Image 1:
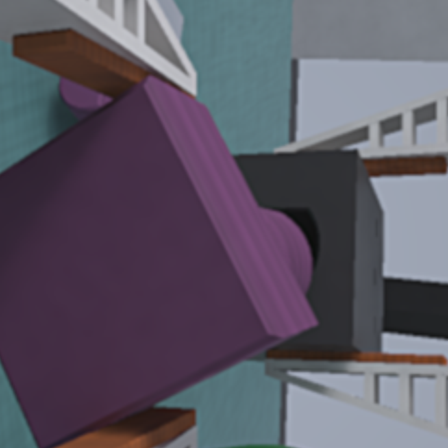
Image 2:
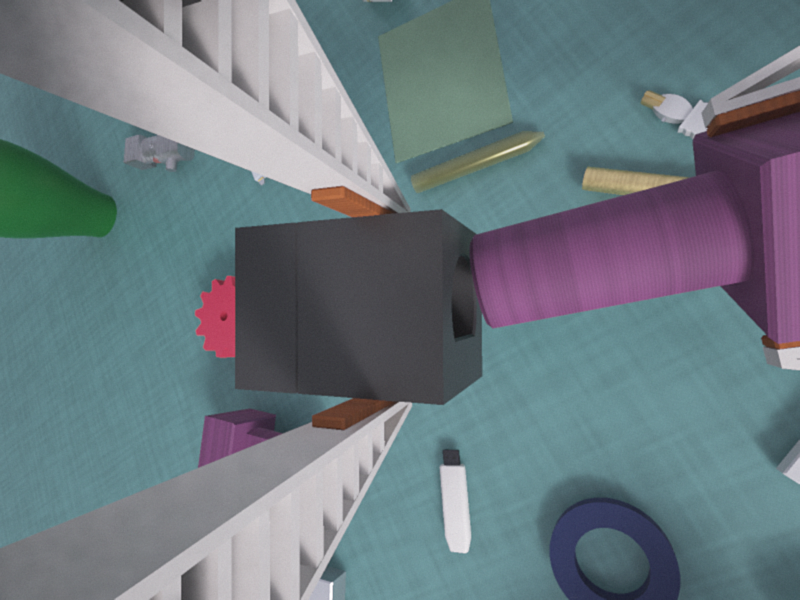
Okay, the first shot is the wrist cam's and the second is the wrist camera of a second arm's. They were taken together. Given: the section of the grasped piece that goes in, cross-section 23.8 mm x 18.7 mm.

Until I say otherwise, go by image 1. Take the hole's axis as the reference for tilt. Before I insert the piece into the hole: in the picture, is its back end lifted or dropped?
Dropped
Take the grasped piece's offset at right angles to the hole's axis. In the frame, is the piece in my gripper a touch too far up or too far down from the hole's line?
down
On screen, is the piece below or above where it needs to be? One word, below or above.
below
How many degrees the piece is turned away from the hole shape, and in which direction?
27° counterclockwise
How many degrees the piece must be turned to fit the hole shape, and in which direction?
27° clockwise
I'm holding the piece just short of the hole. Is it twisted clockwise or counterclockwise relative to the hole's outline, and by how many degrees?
Counterclockwise, 27 degrees.
